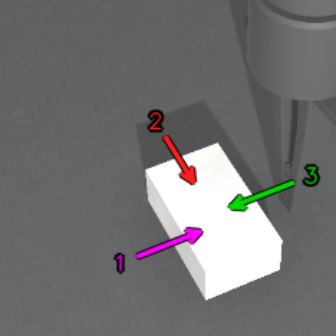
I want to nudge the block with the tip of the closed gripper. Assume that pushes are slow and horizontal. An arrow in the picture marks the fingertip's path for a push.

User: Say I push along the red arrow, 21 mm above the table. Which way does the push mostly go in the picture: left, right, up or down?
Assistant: down

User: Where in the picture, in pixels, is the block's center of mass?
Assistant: (211, 219)

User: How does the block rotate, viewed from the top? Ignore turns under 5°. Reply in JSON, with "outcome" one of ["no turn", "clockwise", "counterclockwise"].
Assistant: {"outcome": "no turn"}
